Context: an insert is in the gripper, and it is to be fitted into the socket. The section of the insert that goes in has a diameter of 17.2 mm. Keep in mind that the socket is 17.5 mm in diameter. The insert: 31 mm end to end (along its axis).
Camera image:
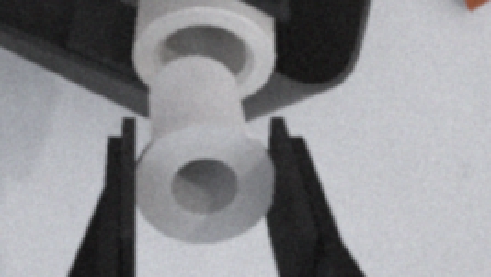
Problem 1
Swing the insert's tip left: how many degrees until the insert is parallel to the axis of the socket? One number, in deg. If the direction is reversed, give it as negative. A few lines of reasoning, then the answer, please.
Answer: Tip at (193, 95)
30 mm back along its center line: (204, 182)
If it were straight, that would be at (188, 225)
The difference has a component of 14.3 px right
At about 5.99 px/mm, that's 14.3 / 5.99 = 2.4 mm
Its rear end leans asin(2.4 / 30) = 5° that way, so its tip points left
Answer: -5

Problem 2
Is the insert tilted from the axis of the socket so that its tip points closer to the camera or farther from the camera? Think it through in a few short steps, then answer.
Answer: If it were straight, the insert would be seen about 48° from end-on
It's seen about 28° from end-on
Its rear end leans 48 - 28 = 20° closer to the camera, so its tip points farther from the camera
Answer: Farther

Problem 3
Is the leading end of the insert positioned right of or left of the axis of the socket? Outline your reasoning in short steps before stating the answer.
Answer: Tip at (193, 95), socket at (203, 61)
Gap along the axis ≈ 8.5 mm
Pushed straight in, it lands at (194, 64)
Its miss has a component of 8.3 px left
Scale that way ≈ 5.0 px/mm
Offset = 8.3 / 5.0 = 1.7 mm
Answer: Left

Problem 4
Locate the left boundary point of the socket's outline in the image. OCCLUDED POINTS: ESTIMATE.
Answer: (159, 59)

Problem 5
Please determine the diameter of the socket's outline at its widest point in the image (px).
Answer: 87

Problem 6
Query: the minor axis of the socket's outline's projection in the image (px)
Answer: 60

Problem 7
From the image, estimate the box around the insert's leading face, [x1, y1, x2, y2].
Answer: [149, 56, 237, 133]

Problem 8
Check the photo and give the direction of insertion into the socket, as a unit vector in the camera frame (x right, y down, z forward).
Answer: [0.07, -0.72, 0.69]

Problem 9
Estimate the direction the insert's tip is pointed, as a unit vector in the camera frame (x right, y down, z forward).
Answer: [-0.01, -0.44, 0.90]

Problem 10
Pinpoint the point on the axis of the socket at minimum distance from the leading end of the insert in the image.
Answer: (202, 92)

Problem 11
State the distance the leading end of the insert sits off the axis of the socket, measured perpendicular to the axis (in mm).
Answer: 2.0
